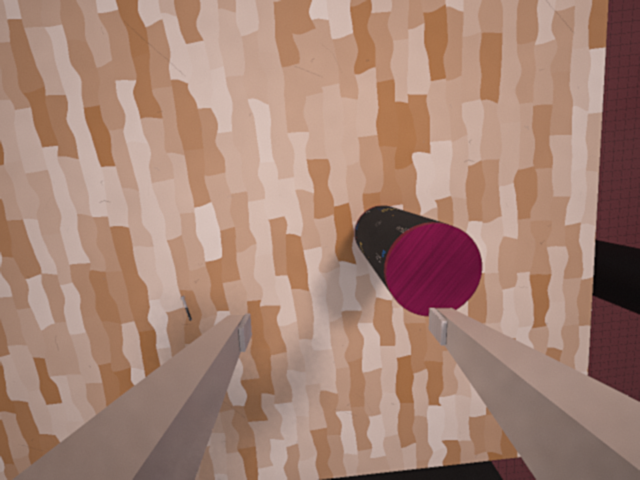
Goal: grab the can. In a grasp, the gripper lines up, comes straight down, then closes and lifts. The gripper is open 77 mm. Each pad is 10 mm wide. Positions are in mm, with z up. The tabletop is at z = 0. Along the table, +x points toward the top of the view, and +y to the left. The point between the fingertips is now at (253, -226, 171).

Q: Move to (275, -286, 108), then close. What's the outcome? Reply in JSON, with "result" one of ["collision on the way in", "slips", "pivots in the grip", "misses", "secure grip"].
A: {"result": "secure grip"}
